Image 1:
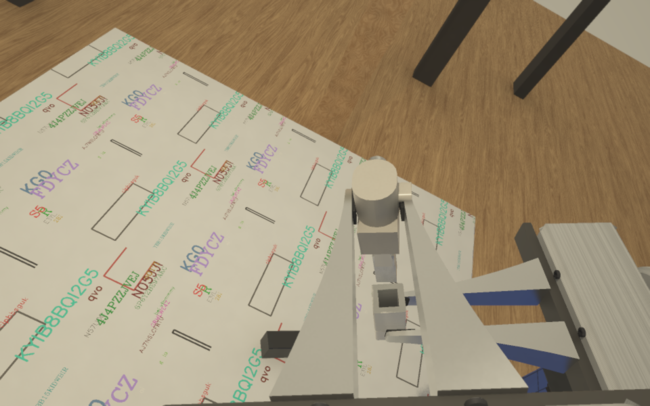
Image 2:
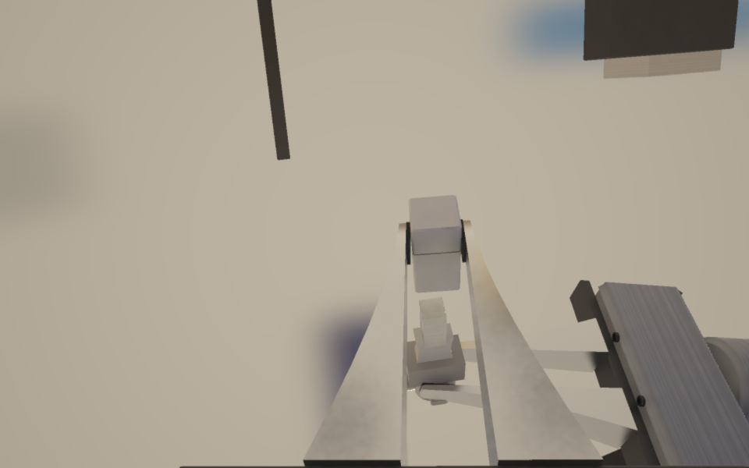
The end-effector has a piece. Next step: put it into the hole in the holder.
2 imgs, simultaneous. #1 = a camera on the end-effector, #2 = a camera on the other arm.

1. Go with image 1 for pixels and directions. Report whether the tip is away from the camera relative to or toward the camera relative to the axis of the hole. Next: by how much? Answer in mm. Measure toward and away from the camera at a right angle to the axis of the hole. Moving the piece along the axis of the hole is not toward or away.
Away, 1.5 mm
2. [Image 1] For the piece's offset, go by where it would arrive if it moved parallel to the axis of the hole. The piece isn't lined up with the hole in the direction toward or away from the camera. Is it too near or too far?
Too far
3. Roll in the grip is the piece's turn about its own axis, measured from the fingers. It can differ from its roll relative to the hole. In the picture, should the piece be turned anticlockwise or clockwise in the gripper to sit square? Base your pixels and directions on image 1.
anticlockwise
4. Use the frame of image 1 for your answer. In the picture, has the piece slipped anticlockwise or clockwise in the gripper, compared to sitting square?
clockwise
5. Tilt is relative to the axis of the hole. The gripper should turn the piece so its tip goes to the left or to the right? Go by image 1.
So the tip goes to the left.
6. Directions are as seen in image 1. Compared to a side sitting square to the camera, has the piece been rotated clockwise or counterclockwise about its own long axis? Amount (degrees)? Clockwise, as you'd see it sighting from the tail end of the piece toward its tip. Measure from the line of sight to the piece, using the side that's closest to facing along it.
Clockwise, 7 degrees
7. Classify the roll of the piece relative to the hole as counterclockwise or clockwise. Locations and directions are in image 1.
Clockwise
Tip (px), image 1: [386, 273]
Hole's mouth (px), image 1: [388, 297]
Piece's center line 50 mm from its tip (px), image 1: [377, 206]
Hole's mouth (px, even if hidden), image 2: [435, 274]
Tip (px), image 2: [432, 307]
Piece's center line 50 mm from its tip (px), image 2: [434, 368]
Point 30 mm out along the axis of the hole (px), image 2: [436, 321]
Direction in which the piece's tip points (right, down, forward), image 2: [-0.09, -0.67, -0.74]
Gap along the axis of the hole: 20.5 mm
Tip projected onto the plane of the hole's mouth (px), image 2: [431, 274]
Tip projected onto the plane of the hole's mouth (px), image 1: [387, 295]
